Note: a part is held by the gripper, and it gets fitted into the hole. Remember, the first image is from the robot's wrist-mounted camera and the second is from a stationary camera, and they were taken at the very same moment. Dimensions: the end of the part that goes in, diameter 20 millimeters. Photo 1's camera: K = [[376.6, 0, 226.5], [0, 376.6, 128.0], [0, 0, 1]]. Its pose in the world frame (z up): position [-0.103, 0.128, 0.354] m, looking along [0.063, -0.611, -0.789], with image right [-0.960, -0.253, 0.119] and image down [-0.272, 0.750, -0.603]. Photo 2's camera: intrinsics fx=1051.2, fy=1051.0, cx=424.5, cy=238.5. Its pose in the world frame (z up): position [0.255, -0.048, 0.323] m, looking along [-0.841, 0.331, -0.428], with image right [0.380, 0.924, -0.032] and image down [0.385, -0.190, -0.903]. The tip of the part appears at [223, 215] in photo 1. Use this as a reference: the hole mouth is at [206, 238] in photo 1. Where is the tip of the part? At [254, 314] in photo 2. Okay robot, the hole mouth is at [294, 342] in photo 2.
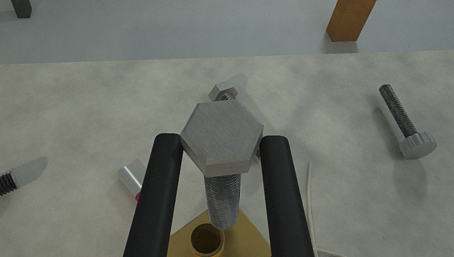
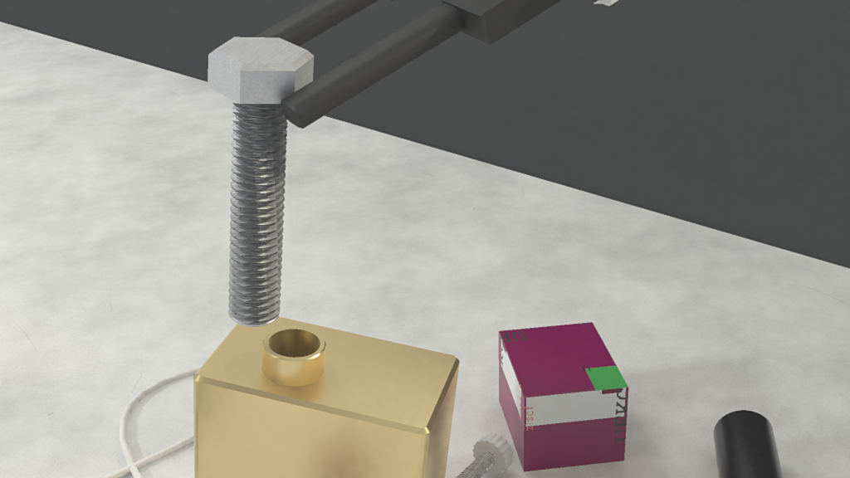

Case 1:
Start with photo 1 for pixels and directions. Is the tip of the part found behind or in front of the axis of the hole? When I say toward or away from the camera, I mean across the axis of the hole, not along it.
Behind
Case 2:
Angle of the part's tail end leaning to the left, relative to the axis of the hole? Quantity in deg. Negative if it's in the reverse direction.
1
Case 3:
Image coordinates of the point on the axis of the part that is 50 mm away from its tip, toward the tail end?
[222, 183]
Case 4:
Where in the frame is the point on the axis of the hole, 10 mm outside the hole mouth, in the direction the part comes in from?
[205, 233]
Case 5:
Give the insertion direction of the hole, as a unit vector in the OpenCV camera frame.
[-0.02, 0.54, 0.84]
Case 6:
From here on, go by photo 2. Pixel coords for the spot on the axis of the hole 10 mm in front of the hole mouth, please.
[295, 321]
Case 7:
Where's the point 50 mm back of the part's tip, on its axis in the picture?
[257, 198]
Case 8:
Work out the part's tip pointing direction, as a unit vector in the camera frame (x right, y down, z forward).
[-0.10, 0.88, 0.46]
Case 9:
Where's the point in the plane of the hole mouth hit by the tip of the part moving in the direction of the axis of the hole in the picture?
[253, 337]
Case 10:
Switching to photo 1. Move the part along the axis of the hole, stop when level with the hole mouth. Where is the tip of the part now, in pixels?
[223, 221]
